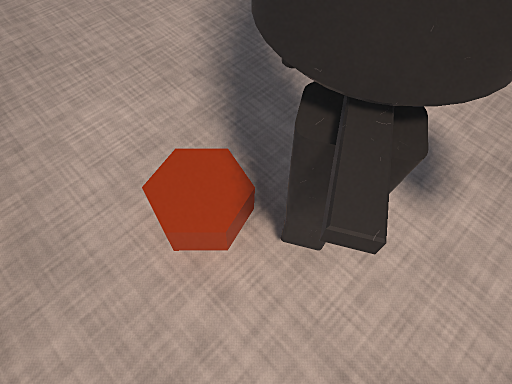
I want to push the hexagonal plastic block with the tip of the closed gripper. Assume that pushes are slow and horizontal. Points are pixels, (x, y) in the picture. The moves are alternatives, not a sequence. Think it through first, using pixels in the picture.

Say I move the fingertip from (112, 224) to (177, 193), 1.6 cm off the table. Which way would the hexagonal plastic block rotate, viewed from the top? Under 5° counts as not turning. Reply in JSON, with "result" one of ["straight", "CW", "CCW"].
Center of mass: (201, 198)
Looking along the push, its line passes 0.8 cm left of the center of mass.
Pushing on the left turns it clockwise.
Answer: {"result": "CW"}

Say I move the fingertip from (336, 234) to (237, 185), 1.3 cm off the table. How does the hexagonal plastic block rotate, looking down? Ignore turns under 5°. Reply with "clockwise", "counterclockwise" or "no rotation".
Center of mass: (201, 198)
Looking along the push, its line passes 1.7 cm right of the center of mass.
Pushing on the right turns it counterclockwise.
Answer: counterclockwise

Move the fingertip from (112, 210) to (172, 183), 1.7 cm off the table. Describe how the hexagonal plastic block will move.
Center of mass: (201, 198)
Looking along the push, its line passes 1.5 cm left of the center of mass.
Pushing on the left turns it clockwise.
Answer: It slides, and turns clockwise by about 35° (seen from above).

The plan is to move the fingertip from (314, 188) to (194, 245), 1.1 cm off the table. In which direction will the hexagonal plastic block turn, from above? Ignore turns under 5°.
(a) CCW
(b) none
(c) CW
Center of mass: (201, 198)
Looking along the push, its line passes 2.3 cm left of the center of mass.
Pushing on the left turns it clockwise.
Answer: c

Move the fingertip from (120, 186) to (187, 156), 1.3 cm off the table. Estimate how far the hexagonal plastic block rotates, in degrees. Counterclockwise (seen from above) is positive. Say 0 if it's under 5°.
Center of mass: (201, 198)
Looking along the push, its line passes 2.9 cm left of the center of mass.
Pushing on the left turns it clockwise.
Answer: -35
